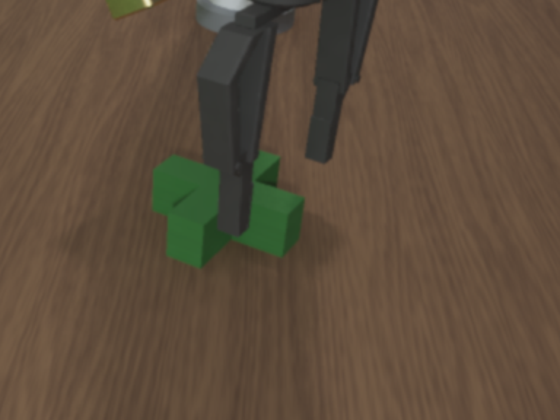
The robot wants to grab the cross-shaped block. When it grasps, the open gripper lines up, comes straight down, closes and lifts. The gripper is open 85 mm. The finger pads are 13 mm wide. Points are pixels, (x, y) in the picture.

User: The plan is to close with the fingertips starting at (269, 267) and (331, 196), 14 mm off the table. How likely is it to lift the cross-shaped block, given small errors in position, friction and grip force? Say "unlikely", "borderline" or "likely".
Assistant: borderline
